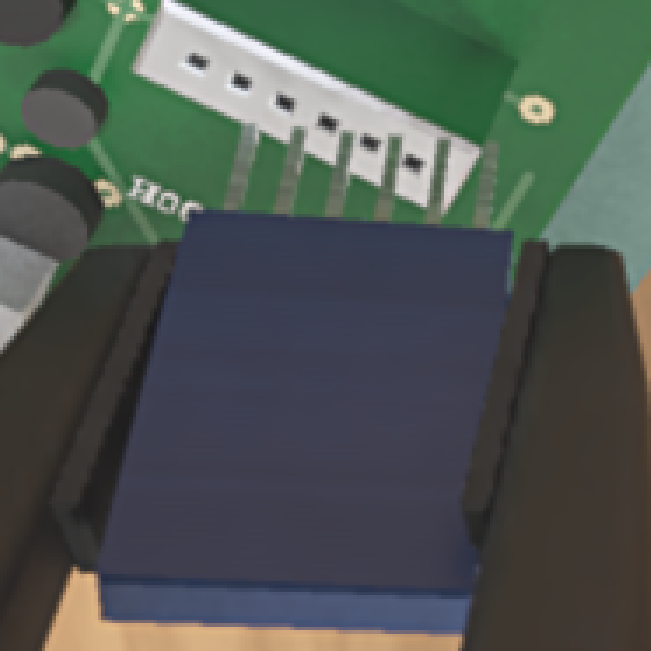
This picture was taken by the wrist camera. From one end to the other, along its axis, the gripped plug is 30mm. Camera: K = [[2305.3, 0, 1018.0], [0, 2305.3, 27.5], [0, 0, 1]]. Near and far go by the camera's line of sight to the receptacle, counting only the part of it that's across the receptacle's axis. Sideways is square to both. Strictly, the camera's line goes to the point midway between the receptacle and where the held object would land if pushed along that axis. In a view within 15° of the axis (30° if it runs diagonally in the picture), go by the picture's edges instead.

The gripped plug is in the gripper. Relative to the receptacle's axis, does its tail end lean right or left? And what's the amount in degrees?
right, 11°
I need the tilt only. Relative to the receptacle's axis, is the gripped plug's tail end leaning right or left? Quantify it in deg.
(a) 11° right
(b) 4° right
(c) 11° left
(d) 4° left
a
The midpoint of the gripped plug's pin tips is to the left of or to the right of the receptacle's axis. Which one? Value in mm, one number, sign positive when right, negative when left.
4
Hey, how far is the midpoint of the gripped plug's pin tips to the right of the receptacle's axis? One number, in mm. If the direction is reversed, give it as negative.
4
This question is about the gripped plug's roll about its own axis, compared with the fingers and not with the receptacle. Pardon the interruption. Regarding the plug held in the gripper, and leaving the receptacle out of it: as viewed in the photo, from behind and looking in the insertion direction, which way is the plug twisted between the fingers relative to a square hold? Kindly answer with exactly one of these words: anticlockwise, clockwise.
clockwise
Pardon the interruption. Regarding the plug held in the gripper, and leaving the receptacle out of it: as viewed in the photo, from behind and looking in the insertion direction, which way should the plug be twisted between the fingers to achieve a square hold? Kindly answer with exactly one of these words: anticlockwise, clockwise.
anticlockwise
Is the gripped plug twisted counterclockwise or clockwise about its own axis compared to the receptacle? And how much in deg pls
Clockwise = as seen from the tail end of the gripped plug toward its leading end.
counterclockwise, 20°
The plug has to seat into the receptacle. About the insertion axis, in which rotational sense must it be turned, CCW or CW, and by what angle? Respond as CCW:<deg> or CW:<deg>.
CW:20
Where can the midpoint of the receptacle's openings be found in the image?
(305, 114)
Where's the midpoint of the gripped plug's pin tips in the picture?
(372, 137)
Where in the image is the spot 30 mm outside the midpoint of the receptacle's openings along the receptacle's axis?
(84, 536)
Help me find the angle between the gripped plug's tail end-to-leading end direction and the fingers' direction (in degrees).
5°
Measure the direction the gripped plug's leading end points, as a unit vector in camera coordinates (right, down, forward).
[-0.08, -0.67, 0.74]
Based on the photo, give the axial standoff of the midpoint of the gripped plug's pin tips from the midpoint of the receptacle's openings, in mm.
1 mm
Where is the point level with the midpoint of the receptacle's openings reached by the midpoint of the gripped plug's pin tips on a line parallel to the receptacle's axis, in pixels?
(380, 121)
